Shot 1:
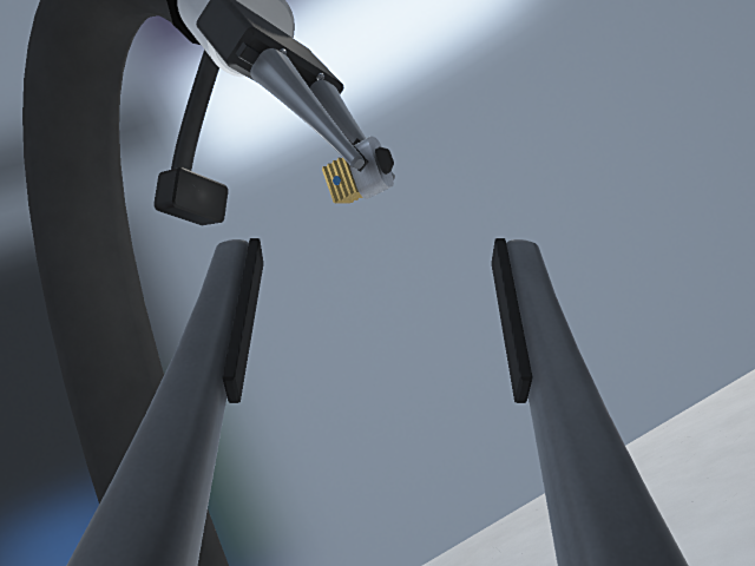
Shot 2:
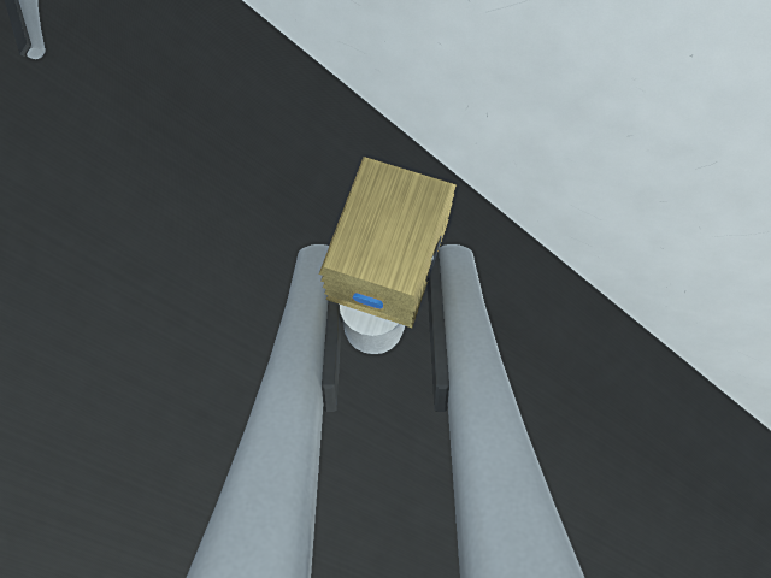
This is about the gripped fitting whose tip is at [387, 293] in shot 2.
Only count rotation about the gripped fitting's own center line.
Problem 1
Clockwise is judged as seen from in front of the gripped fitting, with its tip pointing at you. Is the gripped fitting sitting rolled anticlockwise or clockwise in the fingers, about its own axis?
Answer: anticlockwise
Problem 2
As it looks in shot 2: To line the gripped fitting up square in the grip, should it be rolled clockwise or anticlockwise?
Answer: anticlockwise
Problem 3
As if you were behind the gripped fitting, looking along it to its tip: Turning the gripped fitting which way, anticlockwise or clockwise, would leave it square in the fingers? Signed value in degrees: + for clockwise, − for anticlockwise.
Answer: -18.6
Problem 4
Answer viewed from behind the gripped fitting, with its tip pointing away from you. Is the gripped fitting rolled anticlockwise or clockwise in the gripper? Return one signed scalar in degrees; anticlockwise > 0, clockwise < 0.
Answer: -18.6
